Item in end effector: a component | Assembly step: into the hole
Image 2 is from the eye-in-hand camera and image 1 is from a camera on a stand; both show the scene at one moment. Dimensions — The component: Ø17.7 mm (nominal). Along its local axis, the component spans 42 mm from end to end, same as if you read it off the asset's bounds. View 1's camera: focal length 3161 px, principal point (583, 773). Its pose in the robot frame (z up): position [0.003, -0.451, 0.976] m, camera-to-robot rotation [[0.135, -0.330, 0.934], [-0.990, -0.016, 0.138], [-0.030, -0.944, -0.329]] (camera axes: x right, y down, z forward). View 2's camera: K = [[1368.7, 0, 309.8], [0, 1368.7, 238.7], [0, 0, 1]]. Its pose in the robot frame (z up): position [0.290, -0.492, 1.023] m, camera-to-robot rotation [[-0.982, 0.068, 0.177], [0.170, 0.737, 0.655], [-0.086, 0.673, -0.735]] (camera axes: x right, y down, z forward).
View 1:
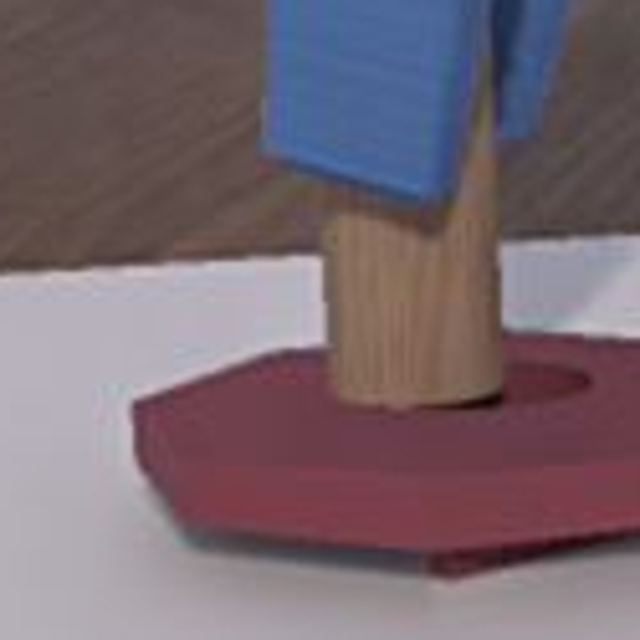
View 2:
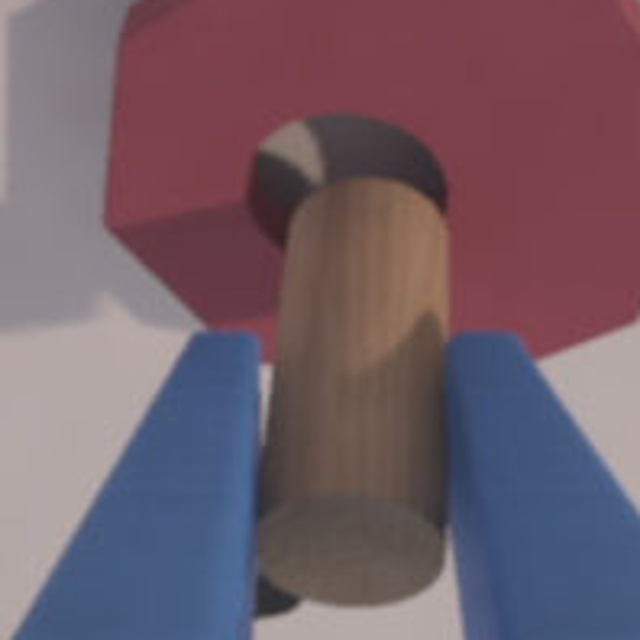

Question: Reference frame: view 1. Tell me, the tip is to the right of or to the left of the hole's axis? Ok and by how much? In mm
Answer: 6.5 mm left
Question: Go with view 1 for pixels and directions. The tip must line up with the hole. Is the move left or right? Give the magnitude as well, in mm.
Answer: 6.5 mm right
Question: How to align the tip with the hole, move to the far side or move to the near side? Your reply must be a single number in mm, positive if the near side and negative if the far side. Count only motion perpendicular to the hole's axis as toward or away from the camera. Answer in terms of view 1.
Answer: -0.4
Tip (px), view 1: (417, 385)
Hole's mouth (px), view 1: (482, 384)
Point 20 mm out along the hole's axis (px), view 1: (473, 185)
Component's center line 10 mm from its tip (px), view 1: (412, 286)
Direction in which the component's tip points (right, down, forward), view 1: [0.03, 0.94, 0.34]
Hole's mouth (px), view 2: (345, 195)
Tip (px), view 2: (367, 238)
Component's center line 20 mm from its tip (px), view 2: (359, 370)
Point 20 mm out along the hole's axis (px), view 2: (332, 326)
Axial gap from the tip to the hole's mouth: 0.3 mm
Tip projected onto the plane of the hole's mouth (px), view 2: (368, 236)
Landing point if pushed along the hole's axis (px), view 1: (417, 387)
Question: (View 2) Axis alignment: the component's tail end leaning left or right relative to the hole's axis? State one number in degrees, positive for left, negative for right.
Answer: -1
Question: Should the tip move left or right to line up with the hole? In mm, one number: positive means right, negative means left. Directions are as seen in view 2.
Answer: -2.9
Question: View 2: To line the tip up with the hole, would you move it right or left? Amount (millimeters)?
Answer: 2.9 mm left
